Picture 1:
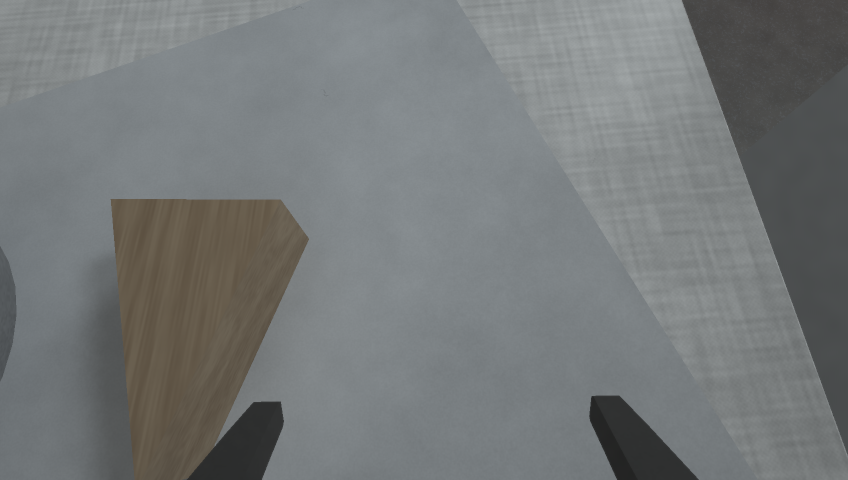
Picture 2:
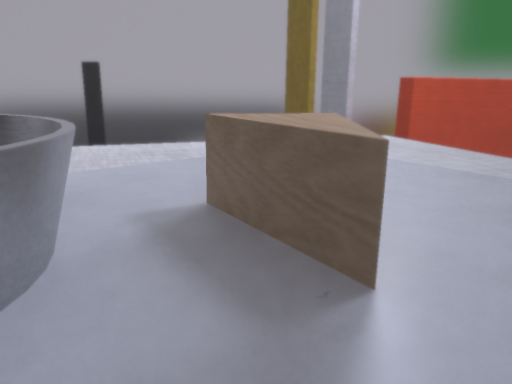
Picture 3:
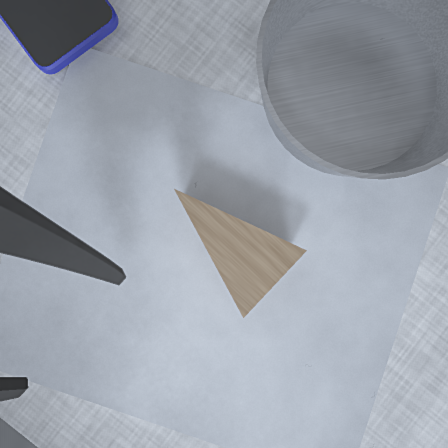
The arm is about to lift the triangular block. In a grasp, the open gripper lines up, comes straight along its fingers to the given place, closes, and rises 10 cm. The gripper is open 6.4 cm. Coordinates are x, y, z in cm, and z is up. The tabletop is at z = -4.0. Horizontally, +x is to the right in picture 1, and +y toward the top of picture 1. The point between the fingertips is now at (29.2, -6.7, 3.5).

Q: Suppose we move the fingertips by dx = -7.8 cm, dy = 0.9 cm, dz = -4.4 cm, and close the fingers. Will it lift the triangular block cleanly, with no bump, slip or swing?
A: Yes.

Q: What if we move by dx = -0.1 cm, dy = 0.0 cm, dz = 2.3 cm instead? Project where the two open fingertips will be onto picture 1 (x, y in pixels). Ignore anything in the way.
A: (235, 410) and (628, 403)

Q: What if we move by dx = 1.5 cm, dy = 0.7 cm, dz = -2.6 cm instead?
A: (370, 382) and (612, 378)
